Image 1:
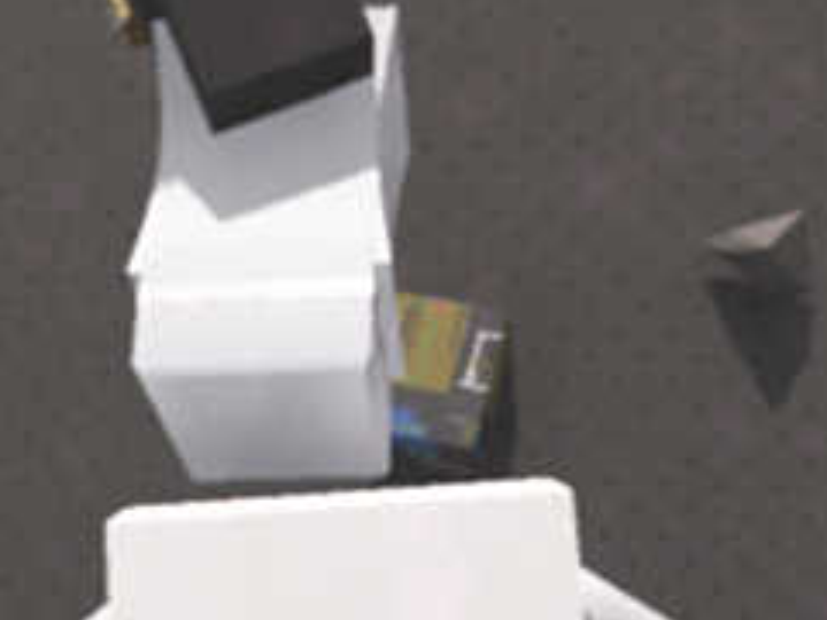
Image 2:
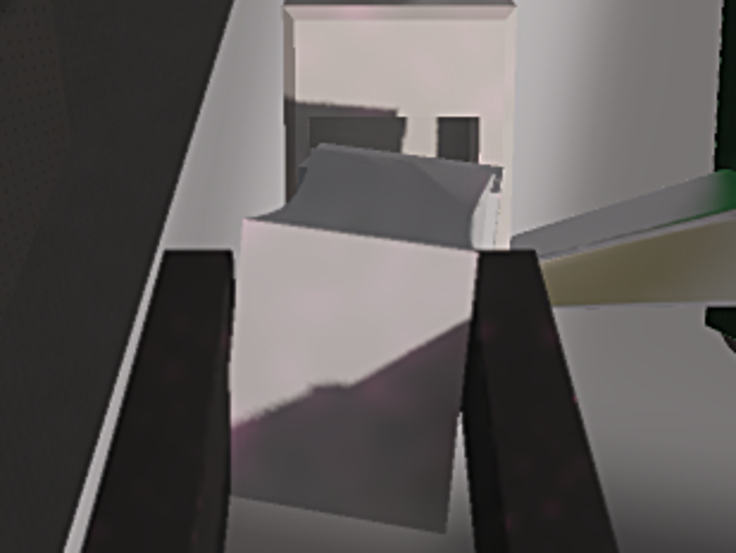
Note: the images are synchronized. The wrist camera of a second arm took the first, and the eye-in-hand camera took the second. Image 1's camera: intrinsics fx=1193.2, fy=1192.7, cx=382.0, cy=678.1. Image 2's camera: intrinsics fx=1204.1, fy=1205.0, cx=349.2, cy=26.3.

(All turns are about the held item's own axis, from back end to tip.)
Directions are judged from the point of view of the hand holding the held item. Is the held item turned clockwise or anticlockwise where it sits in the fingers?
Clockwise
